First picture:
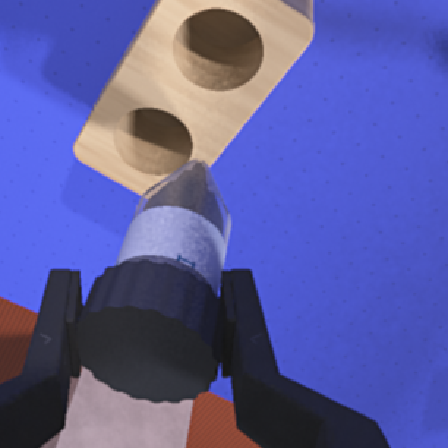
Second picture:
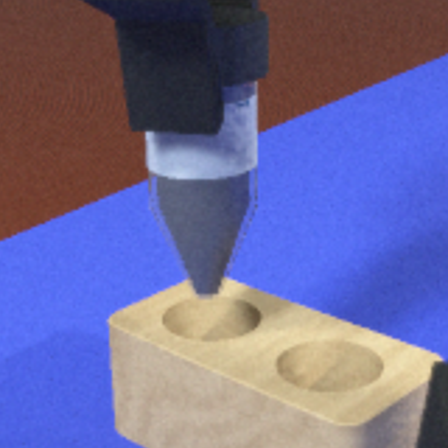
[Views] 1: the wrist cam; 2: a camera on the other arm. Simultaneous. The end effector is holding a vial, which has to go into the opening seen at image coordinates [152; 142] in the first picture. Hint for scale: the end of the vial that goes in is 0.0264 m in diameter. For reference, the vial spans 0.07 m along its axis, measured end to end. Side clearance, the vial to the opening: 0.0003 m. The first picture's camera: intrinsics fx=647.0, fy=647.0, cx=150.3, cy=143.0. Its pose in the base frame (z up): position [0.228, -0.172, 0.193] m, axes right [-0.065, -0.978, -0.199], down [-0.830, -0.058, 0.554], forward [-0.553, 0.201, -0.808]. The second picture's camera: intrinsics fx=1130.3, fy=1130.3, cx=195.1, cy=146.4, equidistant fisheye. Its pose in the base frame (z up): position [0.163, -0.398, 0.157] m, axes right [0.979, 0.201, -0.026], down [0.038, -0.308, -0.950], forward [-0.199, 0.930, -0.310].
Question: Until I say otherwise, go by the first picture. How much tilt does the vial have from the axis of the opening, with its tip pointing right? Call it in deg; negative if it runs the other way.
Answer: 1.5
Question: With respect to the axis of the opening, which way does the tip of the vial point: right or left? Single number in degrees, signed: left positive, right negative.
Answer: -1.5
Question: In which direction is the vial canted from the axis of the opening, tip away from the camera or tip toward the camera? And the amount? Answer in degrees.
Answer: Toward, 1.4°
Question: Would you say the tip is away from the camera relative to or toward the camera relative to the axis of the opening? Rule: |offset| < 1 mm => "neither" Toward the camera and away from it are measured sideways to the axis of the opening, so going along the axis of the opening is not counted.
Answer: Toward
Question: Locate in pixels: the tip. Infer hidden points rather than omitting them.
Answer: (198, 167)
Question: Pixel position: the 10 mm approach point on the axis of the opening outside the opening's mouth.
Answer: (146, 160)
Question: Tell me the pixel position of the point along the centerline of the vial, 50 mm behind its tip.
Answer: (163, 289)
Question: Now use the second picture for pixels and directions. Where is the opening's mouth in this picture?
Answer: (211, 317)
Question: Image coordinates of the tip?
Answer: (207, 294)
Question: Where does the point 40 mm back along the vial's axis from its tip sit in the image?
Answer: (201, 140)
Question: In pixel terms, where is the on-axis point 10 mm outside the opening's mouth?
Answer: (211, 284)
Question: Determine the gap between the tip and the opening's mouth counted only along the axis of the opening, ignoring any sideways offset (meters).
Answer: 0.0155 m
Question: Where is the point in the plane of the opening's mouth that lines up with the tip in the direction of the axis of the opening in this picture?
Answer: (208, 348)
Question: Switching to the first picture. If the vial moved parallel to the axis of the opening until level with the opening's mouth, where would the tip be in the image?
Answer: (204, 139)
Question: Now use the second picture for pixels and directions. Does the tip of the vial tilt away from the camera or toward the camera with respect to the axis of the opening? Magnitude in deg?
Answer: Toward, 2.0°
